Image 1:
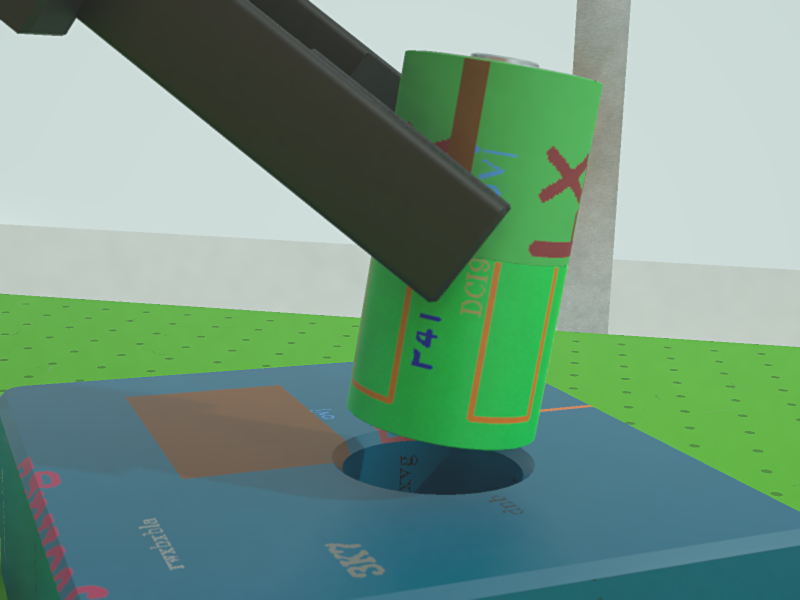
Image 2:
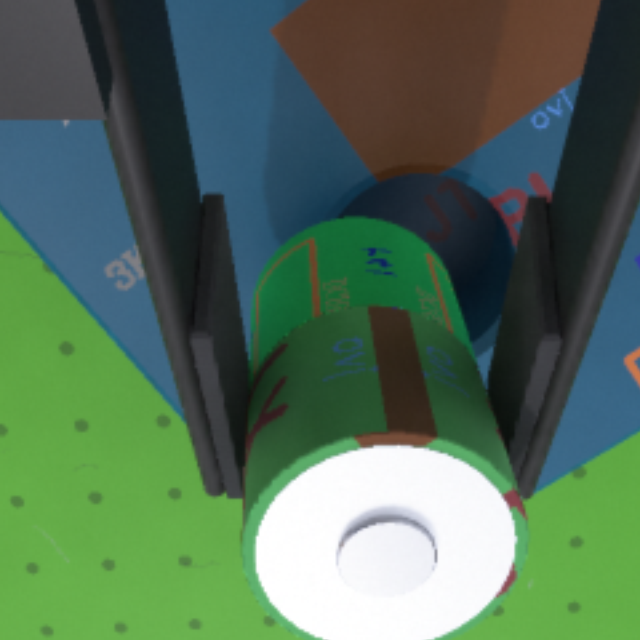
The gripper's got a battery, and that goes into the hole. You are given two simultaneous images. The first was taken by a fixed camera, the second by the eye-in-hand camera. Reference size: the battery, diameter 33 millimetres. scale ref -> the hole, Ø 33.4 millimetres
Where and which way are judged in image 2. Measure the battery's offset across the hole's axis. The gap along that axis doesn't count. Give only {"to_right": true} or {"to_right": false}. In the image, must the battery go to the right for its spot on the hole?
{"to_right": true}
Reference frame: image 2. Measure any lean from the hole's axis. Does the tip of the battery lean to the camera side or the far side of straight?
It leans to the camera side, by 7°.
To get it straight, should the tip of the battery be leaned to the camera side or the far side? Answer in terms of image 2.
Lean it 7° to the far side.
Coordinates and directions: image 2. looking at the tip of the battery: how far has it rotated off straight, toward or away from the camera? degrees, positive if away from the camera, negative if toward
-7°
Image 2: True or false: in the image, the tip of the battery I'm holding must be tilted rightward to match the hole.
True
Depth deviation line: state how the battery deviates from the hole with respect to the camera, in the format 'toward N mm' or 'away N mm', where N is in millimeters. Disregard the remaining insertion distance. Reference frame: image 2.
away 2.0 mm
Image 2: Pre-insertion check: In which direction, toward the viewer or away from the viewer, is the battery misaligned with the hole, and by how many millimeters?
Away from the viewer, 2.0 mm
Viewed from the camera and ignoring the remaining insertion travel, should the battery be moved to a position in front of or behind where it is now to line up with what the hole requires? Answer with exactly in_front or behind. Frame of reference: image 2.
in_front
